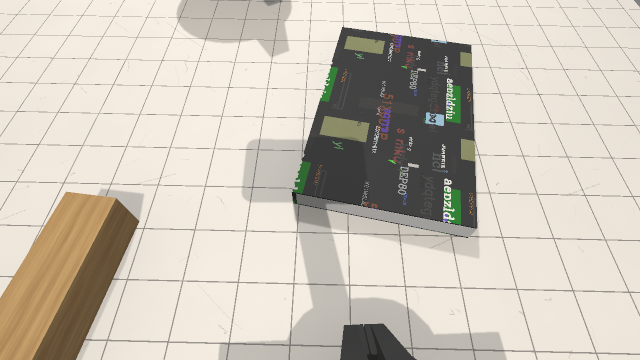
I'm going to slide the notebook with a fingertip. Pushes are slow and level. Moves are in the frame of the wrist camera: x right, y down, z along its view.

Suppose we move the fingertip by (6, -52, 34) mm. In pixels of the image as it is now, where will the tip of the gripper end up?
(366, 192)

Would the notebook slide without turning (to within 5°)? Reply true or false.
true
